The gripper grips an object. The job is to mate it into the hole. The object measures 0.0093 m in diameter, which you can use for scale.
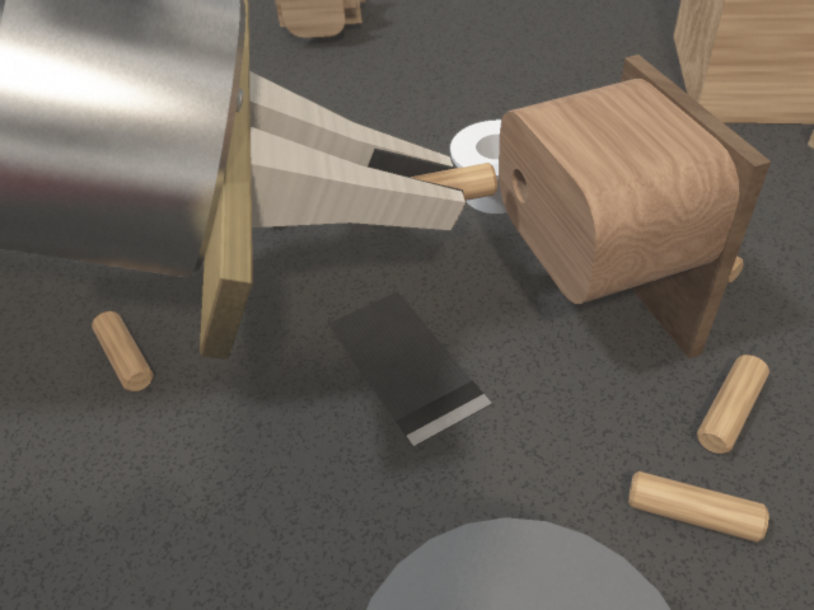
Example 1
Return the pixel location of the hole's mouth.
(520, 185)
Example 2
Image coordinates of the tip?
(494, 178)
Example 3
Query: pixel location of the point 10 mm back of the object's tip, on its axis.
(459, 184)
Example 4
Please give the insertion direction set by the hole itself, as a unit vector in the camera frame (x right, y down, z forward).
[0.94, -0.28, 0.18]
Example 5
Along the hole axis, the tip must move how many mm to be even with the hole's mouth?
6.2 mm
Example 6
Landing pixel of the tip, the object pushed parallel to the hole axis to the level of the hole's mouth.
(514, 172)
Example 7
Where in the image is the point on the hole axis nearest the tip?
(499, 191)
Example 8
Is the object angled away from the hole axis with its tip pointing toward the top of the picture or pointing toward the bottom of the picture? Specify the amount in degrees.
5 degrees down
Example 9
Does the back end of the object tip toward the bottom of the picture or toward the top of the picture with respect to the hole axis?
Up
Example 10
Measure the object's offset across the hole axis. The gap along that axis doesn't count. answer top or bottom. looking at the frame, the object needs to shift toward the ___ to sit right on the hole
bottom
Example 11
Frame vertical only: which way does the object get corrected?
Toward the bottom
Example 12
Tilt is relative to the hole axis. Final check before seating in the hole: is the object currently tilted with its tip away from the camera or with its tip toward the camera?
It is tilted with its tip 10° toward the camera.
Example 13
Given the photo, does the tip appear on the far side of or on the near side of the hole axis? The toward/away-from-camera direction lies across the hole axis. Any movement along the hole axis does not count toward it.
Far side
